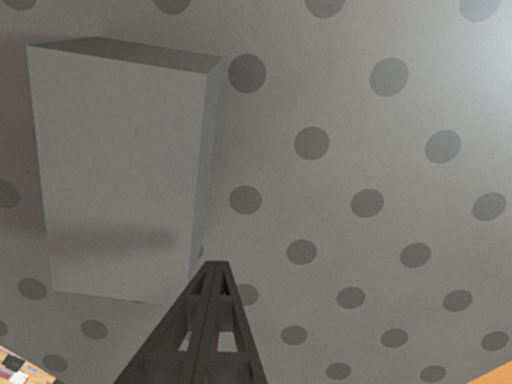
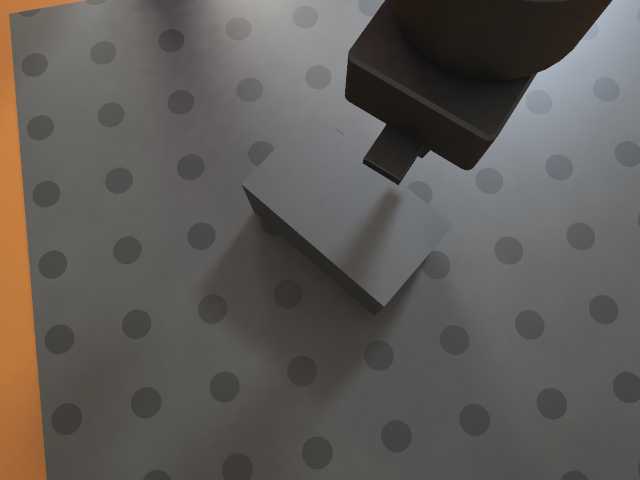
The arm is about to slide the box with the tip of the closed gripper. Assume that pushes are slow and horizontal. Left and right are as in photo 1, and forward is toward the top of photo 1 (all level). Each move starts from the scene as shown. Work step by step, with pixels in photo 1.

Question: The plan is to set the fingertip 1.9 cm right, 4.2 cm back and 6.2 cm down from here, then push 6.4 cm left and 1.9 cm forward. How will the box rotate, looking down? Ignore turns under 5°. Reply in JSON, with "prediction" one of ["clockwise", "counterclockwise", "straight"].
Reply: Center of mass: (140, 170)
Path: (265, 261) to (150, 232)
Looking along the push, its line passes 4.0 cm left of the center of mass.
Pushing on the left turns it clockwise.
Answer: {"prediction": "clockwise"}

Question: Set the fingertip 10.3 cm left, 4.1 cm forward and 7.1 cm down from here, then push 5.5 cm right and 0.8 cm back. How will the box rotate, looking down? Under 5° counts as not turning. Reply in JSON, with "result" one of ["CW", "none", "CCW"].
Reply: Center of mass: (140, 170)
Path: (23, 113) to (135, 130)
Looking along the push, its line passes 1.3 cm left of the center of mass.
Pushing on the left turns it clockwise.
Answer: {"result": "CW"}

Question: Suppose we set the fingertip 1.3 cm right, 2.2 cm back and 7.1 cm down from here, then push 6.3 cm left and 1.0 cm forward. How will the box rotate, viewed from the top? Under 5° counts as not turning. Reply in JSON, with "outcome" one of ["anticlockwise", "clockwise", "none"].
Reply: Center of mass: (140, 170)
Path: (256, 224) to (144, 208)
Looking along the push, its line passes 3.2 cm left of the center of mass.
Pushing on the left turns it clockwise.
Answer: {"outcome": "clockwise"}

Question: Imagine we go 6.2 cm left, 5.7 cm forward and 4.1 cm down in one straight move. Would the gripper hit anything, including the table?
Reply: Path of the gripper's tip: (217, 270) to (70, 92)
Height above the table: 8.1 cm to 4.0 cm
After 5.2 cm, a finger hits the box at (131, 156).
Answer: Yes.
